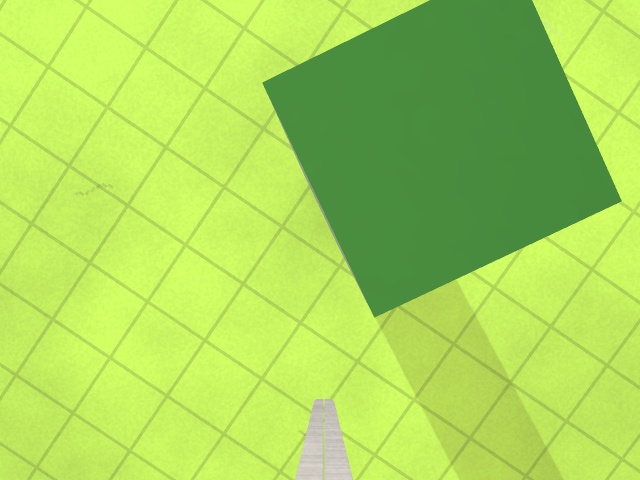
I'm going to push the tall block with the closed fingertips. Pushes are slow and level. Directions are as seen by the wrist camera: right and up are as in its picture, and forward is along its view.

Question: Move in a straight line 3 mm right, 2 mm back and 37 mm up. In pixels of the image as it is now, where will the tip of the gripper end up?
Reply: (339, 239)

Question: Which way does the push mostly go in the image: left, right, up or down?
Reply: up

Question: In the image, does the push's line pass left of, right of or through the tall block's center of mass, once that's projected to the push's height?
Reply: Left of it

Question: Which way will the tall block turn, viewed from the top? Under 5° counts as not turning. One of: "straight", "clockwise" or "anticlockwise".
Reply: clockwise

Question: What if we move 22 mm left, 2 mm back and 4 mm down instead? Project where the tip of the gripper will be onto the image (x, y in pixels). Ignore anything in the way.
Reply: (219, 429)
